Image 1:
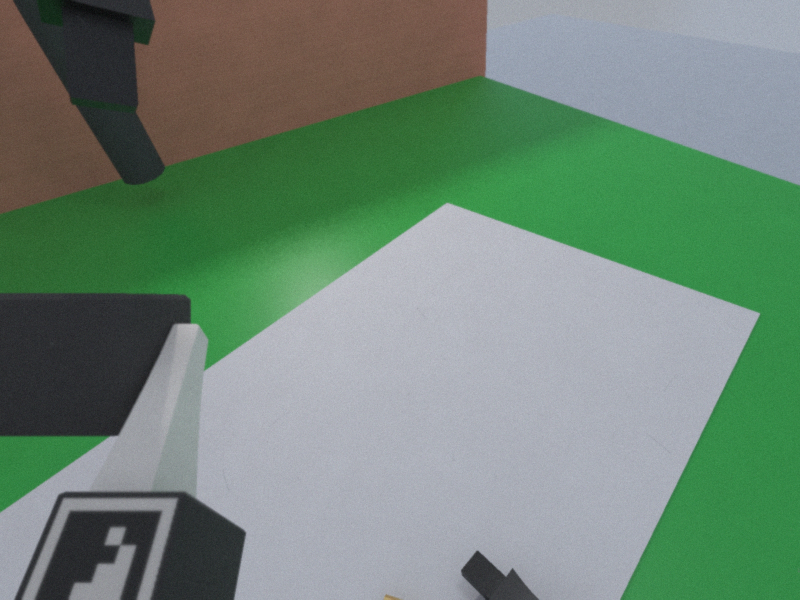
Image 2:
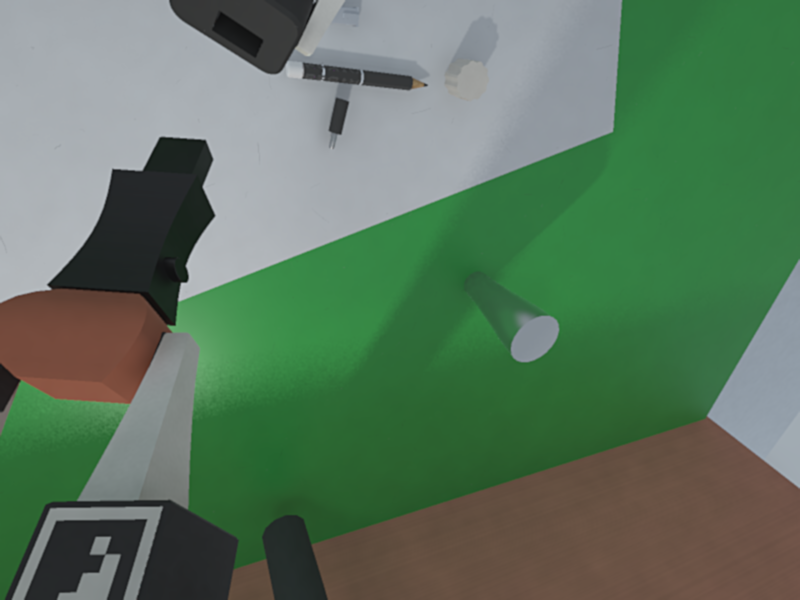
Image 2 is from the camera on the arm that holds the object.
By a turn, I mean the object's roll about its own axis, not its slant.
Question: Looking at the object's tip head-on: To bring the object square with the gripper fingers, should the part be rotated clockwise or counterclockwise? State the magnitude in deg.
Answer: clockwise, 4°
